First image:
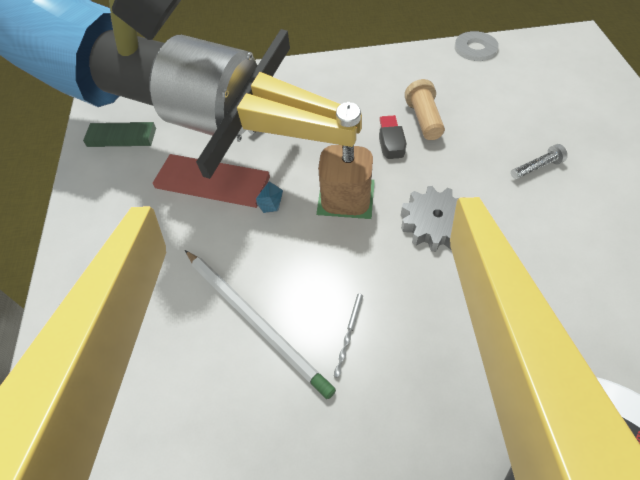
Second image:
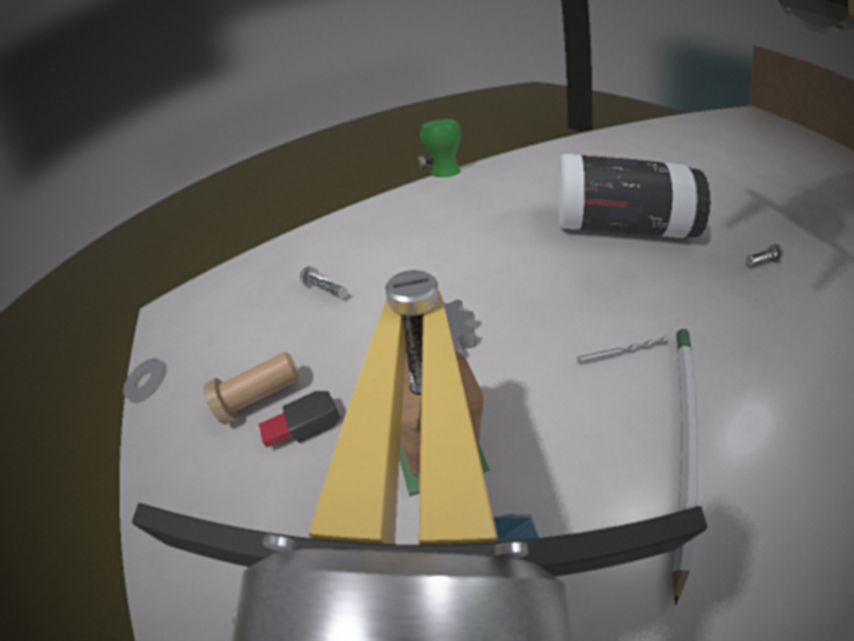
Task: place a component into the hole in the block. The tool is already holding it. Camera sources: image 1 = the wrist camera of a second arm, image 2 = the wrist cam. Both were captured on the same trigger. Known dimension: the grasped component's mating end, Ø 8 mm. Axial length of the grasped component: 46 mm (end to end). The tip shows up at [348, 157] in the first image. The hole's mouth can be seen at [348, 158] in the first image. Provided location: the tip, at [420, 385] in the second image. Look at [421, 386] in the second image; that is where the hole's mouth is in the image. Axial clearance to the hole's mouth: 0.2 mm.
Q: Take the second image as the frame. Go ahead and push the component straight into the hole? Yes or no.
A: Yes. It's lined up and straight, so slide it straight in.
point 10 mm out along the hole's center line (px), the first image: [348, 148]
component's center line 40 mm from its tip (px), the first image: [348, 117]
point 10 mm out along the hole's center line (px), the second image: [419, 367]
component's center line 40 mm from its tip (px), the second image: [412, 298]
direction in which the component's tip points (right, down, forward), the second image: [0.05, 0.76, 0.65]
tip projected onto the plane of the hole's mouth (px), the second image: [421, 386]
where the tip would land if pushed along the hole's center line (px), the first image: [348, 158]
